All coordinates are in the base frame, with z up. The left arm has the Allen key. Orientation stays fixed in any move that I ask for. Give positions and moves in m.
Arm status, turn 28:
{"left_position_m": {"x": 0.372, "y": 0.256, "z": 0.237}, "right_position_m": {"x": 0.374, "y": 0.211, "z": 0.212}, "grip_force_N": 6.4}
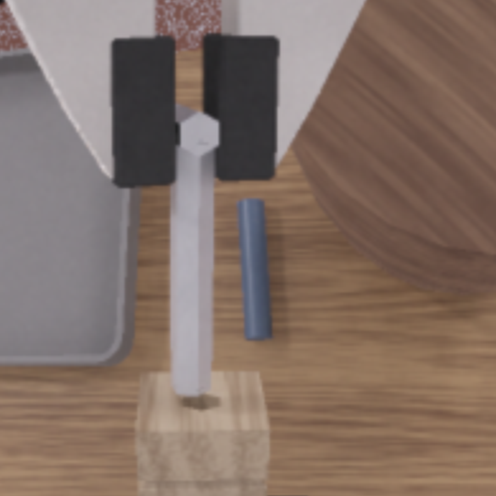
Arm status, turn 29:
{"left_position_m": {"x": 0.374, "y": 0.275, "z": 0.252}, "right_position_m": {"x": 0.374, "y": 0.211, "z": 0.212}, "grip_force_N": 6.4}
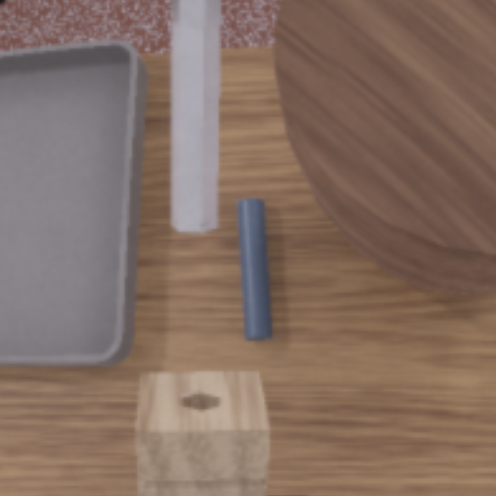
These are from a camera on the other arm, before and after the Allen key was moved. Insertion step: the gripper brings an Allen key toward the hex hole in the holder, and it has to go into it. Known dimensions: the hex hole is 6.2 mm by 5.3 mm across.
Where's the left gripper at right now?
{"x": 0.374, "y": 0.275, "z": 0.252}

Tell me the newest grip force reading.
6.4 N
